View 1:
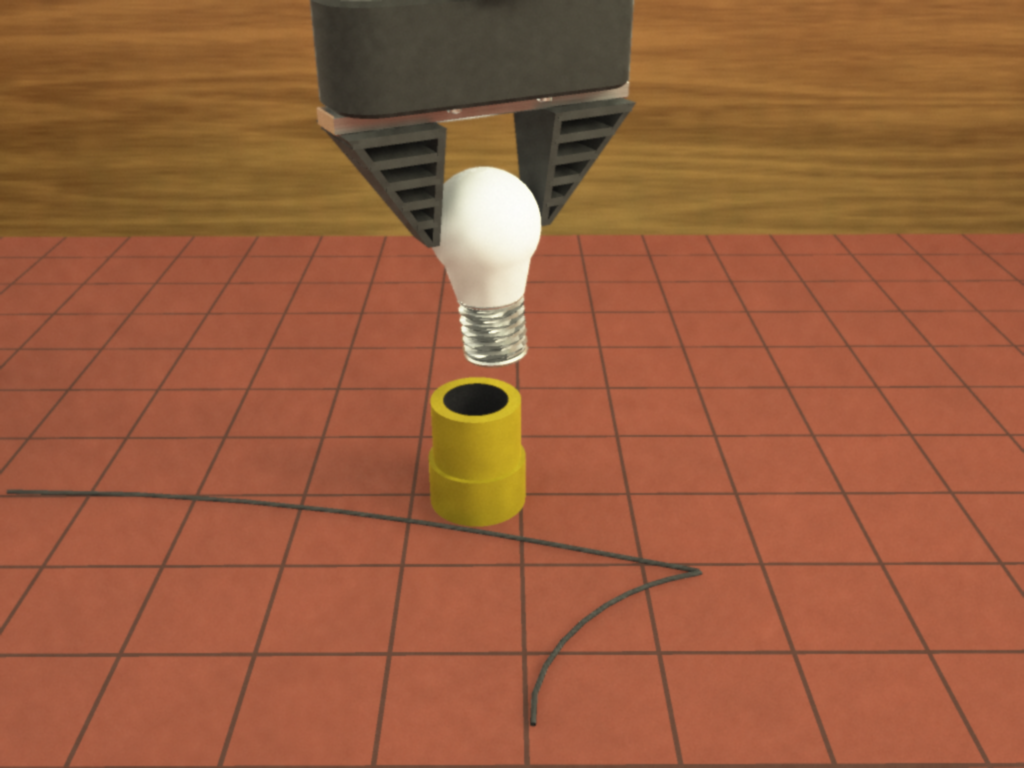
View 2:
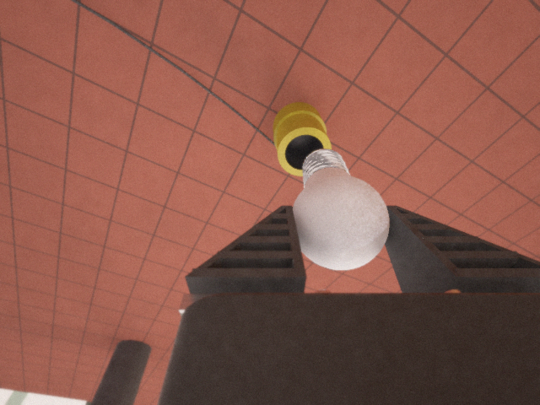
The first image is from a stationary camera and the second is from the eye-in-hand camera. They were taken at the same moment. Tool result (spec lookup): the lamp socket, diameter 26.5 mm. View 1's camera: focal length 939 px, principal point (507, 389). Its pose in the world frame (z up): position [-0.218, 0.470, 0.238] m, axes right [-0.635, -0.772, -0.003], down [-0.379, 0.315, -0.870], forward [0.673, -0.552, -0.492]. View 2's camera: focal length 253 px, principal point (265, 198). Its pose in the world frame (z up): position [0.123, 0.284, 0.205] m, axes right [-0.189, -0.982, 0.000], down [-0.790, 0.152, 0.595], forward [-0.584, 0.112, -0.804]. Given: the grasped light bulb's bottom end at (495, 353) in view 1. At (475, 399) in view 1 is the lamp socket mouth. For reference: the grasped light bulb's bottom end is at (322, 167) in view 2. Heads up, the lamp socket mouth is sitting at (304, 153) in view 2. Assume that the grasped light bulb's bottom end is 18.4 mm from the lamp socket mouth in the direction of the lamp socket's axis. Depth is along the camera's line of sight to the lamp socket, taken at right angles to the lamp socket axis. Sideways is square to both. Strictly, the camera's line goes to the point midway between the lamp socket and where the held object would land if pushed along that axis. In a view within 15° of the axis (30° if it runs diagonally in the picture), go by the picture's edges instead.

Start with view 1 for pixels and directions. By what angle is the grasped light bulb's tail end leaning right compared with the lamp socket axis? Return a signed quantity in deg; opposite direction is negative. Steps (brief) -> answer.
Leading end at (495, 353)
50 mm back along its center line: (484, 233)
If it were straight, that would be at (494, 233)
The difference has a component of 9.8 px left
At about 2.71 px/mm, that's 9.8 / 2.71 = 3.6 mm
Its tail end leans asin(3.6 / 50) = 4° that way, so its leading end points right
=> -4
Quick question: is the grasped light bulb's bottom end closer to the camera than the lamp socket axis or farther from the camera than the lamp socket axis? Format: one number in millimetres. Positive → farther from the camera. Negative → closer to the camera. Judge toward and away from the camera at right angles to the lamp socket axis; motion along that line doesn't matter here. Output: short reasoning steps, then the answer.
View 1: leading end at (495, 353), lamp socket at (475, 399)
View 2: leading end at (322, 167), lamp socket at (304, 153)
Let g be the gap along the axis, d the offset away from view 1's camera, and s the offset to the right in view 1
s ≈ 8.3 mm
In view 1 it looks 17.8 mm out along the axis: 0.87 g + 0.5 d - 0.01 s = 17.8
In view 2 it looks 11.4 mm out along the axis: 0.46 g - 0.62 d + 0.63 s = 11.4
Solving: g = 18.4 mm, d = 3.7 mm
=> +3.7
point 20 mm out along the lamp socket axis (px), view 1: (474, 354)
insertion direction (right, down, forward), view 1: [0.00, 0.87, 0.49]
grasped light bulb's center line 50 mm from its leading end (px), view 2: (336, 217)
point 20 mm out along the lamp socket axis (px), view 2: (308, 167)
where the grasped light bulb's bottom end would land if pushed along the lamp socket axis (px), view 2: (317, 153)
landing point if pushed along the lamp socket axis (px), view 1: (496, 394)
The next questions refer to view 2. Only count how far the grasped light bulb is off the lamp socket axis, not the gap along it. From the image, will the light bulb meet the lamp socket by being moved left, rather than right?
Yes
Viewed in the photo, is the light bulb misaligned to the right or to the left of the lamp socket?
Right
